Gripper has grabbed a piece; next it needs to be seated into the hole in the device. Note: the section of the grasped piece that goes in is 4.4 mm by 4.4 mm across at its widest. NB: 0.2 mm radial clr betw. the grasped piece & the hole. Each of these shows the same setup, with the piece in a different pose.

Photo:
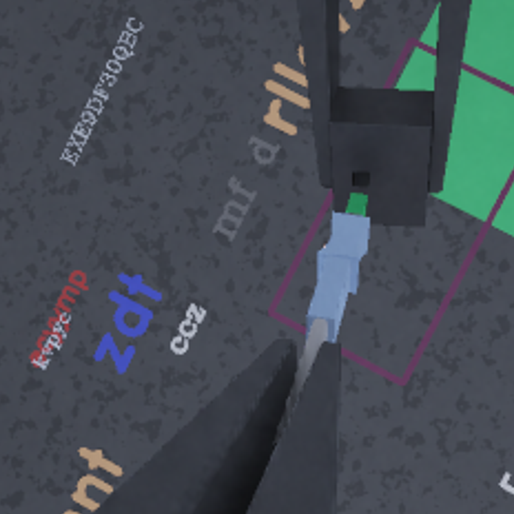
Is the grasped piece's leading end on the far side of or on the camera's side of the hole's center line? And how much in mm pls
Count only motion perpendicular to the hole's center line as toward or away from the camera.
Far side, 2.9 mm
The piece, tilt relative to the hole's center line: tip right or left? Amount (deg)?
Right, 4°
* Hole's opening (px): (360, 179)
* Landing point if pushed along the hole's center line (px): (361, 188)
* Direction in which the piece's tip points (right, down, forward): [0.13, -0.69, 0.71]

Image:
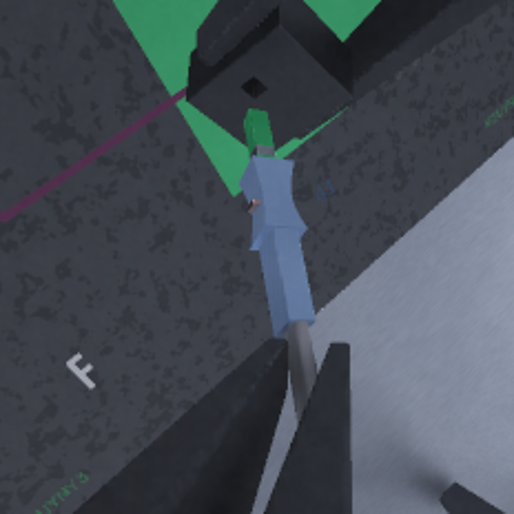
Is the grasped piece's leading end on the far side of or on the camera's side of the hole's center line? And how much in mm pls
Camera's side, 1.9 mm
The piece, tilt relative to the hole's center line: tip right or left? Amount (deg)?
Left, 10°
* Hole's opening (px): (254, 87)
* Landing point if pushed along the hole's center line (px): (256, 81)
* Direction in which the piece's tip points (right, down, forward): [-0.21, -0.93, 0.31]
